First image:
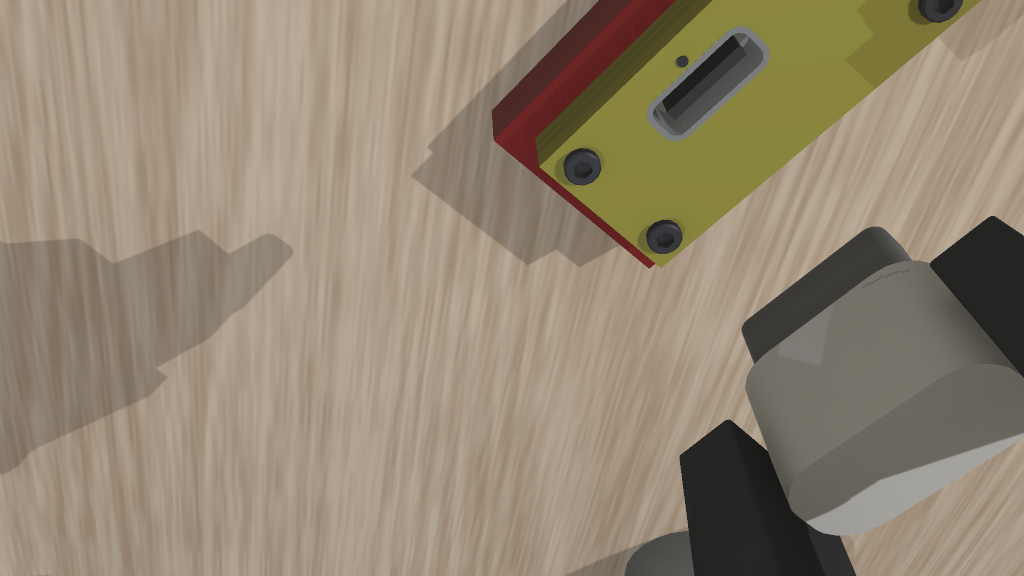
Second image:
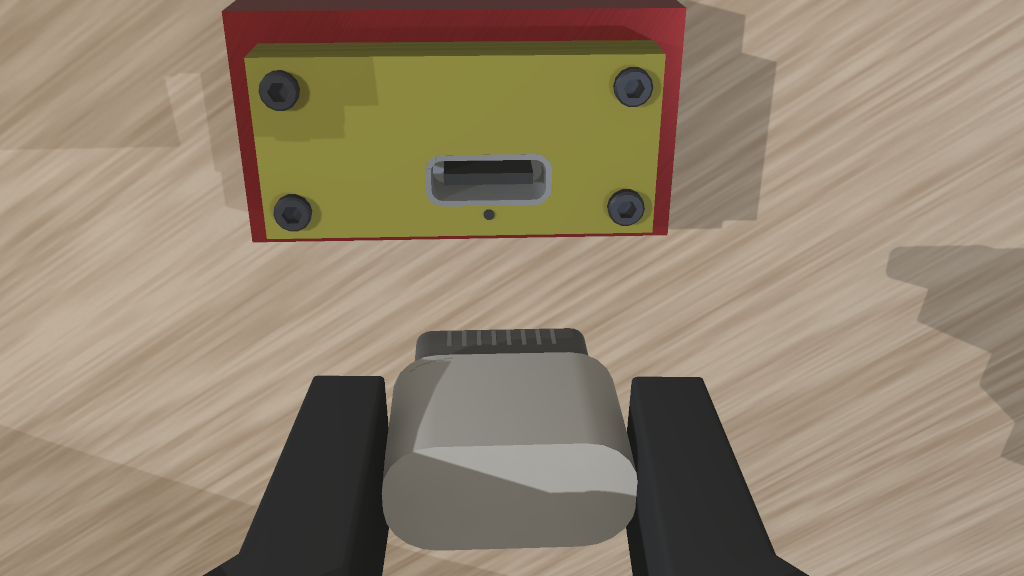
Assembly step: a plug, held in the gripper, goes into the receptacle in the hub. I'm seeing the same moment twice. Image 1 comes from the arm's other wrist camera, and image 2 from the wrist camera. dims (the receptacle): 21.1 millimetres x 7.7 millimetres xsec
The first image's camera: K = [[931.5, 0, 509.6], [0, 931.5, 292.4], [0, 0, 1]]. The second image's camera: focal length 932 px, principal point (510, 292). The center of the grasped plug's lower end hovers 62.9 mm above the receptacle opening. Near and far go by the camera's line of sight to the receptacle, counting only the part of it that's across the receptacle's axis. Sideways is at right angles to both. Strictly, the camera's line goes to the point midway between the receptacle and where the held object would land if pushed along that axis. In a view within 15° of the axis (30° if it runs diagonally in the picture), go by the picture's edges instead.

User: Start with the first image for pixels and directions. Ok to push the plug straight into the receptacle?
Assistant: Yes. It's lined up and straight, so slide it straight in.
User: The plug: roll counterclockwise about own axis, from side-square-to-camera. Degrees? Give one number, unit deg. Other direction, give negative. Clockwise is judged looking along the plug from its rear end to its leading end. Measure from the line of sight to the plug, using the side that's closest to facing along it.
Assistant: 14
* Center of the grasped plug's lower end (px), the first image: (820, 292)
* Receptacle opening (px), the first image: (707, 85)
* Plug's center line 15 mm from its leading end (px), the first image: (864, 372)
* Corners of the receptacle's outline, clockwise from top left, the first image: (647, 113), (740, 27), (768, 57), (676, 140)
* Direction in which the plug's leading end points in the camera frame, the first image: [-0.04, -0.57, 0.82]
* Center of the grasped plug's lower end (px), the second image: (500, 354)
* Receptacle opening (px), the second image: (488, 180)
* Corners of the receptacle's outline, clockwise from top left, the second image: (430, 161), (546, 159), (545, 199), (431, 201)
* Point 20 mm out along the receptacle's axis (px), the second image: (491, 221)
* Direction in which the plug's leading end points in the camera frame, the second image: [-0.04, -0.45, 0.89]
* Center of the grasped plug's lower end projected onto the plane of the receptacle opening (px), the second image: (487, 180)
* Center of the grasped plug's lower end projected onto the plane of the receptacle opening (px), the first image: (707, 85)
